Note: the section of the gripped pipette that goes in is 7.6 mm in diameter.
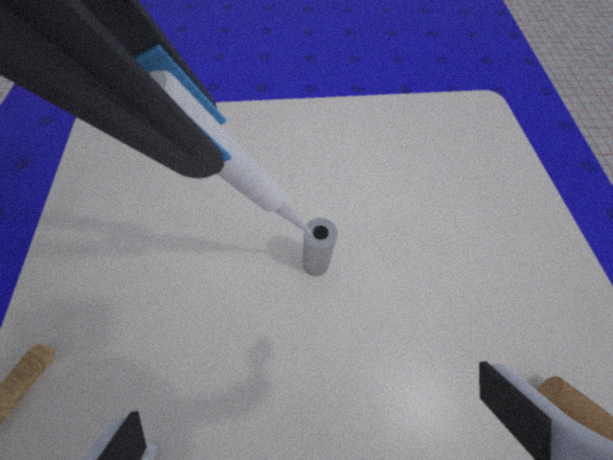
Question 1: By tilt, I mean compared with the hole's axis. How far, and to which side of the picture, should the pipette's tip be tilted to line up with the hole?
18° to the left

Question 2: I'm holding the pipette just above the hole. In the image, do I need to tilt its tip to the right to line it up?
No

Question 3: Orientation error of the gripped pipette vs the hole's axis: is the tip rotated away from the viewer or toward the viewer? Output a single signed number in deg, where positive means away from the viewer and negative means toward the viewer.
12

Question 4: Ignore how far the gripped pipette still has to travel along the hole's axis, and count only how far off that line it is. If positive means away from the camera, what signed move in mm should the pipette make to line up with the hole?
+5.6 mm

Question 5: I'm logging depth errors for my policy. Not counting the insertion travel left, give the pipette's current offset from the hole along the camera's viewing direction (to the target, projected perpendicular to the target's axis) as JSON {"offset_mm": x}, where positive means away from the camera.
{"offset_mm": -5.6}

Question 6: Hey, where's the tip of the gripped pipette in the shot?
[311, 234]

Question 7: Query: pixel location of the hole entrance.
[320, 232]

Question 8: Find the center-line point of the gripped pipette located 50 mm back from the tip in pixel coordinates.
[274, 201]

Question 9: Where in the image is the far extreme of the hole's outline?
[321, 225]

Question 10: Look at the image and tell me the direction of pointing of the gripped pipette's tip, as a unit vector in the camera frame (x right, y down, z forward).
[0.32, 0.28, 0.91]

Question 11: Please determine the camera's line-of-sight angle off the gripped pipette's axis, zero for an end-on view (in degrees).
24°

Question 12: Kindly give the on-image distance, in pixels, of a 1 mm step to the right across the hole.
1.7

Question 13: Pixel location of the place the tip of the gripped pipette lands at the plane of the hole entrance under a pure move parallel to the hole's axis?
[310, 239]

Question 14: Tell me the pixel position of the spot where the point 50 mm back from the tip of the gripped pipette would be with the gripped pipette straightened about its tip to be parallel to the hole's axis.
[316, 181]

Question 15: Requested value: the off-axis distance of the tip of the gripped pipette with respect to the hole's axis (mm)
7.7 mm
